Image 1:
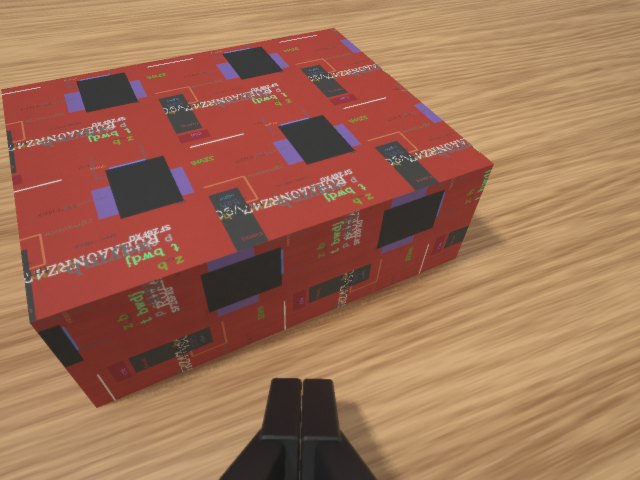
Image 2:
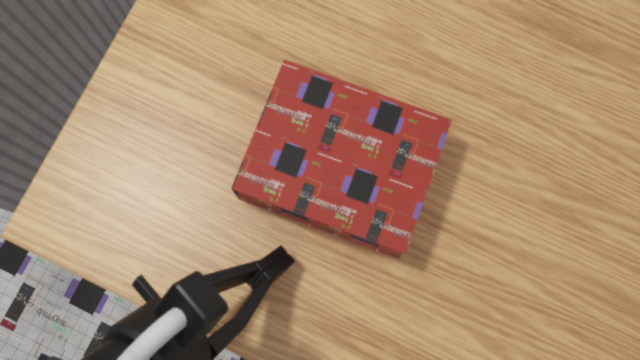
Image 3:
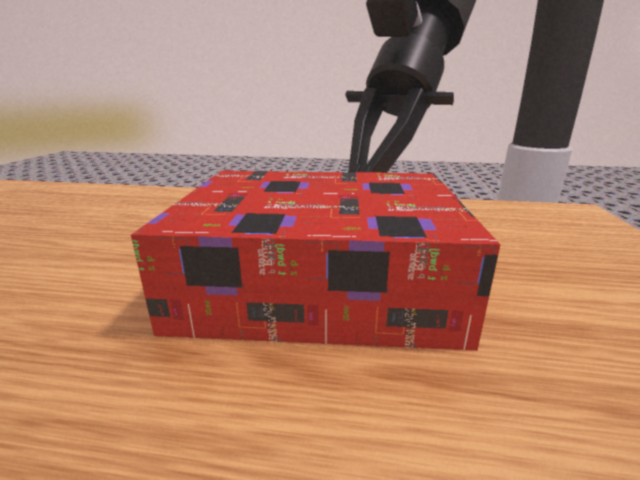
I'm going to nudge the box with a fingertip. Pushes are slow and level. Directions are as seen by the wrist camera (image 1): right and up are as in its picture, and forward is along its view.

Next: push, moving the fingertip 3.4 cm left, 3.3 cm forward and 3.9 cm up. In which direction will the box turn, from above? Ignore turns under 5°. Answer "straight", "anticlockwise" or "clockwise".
clockwise
